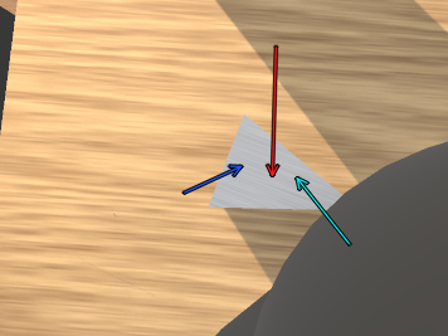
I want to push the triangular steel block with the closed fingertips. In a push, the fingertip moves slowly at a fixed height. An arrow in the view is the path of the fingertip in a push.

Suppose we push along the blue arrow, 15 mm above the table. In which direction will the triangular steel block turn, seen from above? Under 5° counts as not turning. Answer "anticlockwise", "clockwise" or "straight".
clockwise
